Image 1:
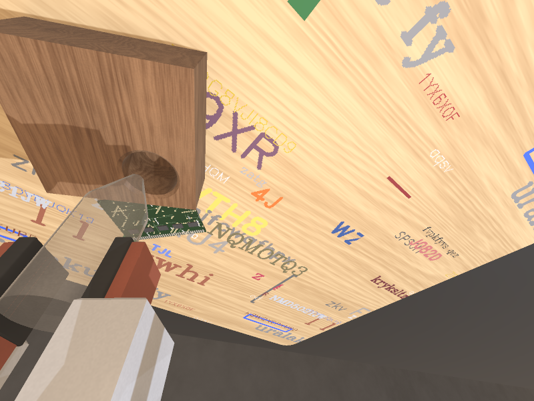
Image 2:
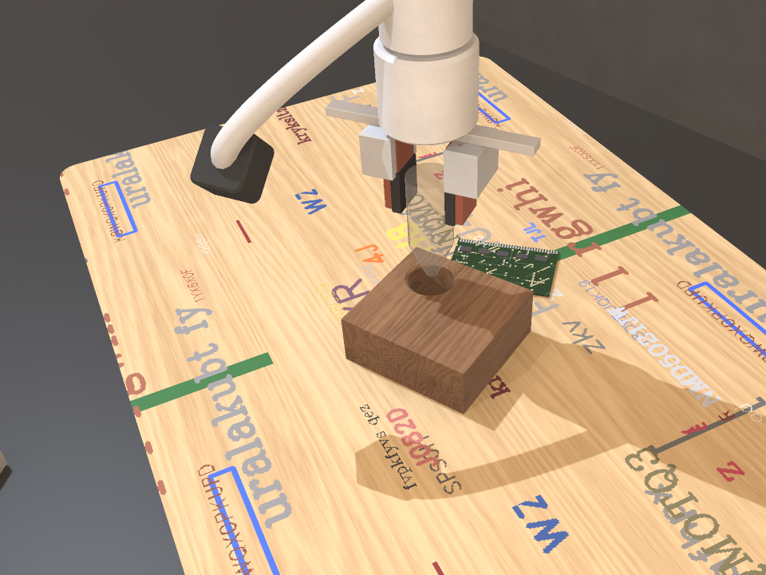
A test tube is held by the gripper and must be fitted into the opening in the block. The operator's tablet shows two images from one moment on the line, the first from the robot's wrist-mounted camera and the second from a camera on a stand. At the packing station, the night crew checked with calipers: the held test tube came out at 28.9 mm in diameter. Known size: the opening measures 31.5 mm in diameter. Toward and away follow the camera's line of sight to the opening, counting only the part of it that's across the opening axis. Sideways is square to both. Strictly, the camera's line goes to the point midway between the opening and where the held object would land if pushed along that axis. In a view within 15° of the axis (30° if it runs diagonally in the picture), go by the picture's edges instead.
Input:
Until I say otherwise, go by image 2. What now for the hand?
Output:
Move the test tube 4.9 mm away from the camera. Then slide it straight in.
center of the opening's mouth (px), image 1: (148, 176)
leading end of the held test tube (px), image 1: (136, 179)
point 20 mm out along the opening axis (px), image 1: (136, 198)
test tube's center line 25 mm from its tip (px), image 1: (117, 210)
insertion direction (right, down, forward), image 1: [-0.02, -0.66, 0.75]
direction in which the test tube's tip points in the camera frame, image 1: [-0.02, -0.66, 0.75]
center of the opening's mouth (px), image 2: (431, 278)
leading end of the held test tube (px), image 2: (431, 273)
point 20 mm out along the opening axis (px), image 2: (430, 254)
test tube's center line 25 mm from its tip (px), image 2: (431, 242)
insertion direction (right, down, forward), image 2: [0.06, 0.76, 0.65]
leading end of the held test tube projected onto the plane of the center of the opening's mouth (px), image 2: (432, 282)
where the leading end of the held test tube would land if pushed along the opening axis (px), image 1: (142, 170)
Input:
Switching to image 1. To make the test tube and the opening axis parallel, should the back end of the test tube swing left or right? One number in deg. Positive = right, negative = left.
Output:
0
